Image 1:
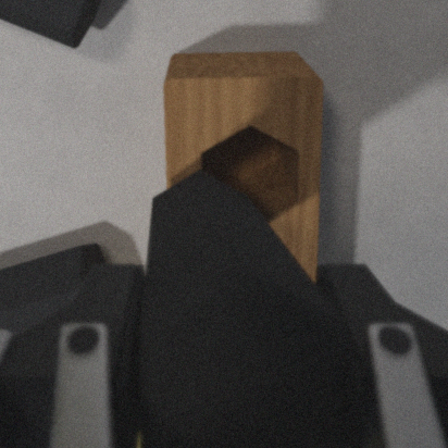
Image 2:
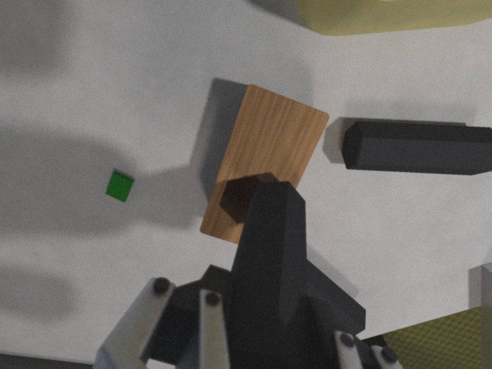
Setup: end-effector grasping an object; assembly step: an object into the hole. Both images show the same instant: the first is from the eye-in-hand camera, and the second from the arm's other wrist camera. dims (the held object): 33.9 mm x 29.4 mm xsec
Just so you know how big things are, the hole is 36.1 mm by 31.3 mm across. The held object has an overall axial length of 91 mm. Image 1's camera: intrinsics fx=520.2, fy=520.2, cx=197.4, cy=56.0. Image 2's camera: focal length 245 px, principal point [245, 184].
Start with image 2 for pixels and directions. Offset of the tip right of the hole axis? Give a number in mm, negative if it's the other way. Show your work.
Tip at [276, 200], hole at [246, 200]
Gap along the axis ≈ 8.9 mm
Pushed straight in, it lands at [275, 195]
Its miss has a component of 30.0 px right
Scale that way ≈ 1.55 px/mm
Offset = 30.0 / 1.55 = 19.4 mm
Answer: +19.4
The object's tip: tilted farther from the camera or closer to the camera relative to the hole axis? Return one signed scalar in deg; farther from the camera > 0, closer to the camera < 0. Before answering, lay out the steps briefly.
Tip at [276, 200]
50 mm back along its center line: [267, 268]
If it were straight, that would be at [287, 250]
The difference has a component of 20.2 px farther from the camera
At about 1.91 px/mm, that's 20.2 / 1.91 = 10.6 mm
Its rear end leans asin(10.6 / 50) = 12° that way, so its tip points closer to the camera
Answer: -12
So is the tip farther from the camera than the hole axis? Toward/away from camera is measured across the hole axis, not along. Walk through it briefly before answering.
Image 2: tip at [276, 200], hole at [246, 200]
Image 1: tip at [199, 223], hole at [250, 179]
Let g be the gap along the axis, d the offset away from image 2's camera, and s the offset to the right in image 2
s ≈ 19.4 mm
In image 2 it looks -1.1 mm out along the axis: 0.42 g + 0.9 d - 0.13 s = -1.1
In image 1 it looks 10.0 mm out along the axis: 0.44 g - 0.88 d + 0.2 s = 10.0
Solving: g = 8.8 mm, d = -2.5 mm
Answer: no
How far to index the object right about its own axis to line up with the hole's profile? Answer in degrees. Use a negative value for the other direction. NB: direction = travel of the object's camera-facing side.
-1
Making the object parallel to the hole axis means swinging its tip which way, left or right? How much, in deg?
left, 10°
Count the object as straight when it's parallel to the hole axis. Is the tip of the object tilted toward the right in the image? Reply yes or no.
yes
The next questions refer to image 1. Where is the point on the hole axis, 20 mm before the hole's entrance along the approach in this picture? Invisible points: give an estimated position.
[257, 209]
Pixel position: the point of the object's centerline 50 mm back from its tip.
[216, 283]
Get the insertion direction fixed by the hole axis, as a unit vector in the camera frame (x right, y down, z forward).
[0.00, -0.21, 0.98]
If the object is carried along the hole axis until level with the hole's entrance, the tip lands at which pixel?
[199, 209]
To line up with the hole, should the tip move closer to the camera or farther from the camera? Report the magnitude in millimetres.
closer, 8.9 mm
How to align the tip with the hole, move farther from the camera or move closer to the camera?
closer
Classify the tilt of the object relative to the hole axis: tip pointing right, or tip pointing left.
left
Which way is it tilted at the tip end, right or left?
left
